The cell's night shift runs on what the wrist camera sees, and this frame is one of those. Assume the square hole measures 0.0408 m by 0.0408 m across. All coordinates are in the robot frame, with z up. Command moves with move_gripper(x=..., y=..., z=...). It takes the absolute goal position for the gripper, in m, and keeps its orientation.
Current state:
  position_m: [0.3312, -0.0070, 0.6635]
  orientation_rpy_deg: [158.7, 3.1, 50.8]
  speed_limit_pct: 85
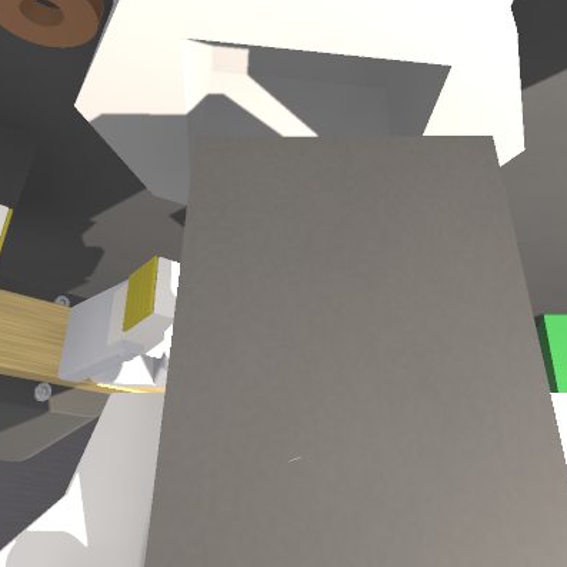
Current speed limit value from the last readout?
85%

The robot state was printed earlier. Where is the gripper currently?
[0.3312, -0.0070, 0.6635]
